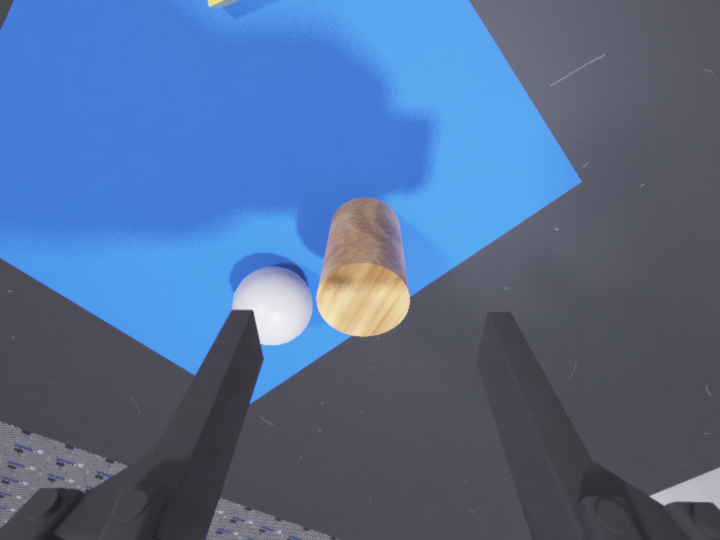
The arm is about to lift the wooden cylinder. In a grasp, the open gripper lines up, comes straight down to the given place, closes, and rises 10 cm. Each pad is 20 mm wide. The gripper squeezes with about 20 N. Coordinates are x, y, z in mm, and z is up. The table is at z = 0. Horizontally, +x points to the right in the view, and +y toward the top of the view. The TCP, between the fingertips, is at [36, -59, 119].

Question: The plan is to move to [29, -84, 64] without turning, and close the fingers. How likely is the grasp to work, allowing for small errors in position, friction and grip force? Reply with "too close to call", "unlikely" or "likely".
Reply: likely

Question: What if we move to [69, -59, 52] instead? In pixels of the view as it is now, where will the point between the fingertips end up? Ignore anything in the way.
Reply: [444, 233]

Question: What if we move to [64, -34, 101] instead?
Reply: [466, 234]

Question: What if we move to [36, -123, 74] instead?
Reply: [368, 368]

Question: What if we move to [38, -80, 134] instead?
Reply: [375, 426]

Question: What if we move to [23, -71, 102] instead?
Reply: [330, 328]

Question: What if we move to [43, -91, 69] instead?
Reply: [383, 312]

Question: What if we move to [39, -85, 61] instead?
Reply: [374, 291]

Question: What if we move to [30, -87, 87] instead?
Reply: [354, 332]
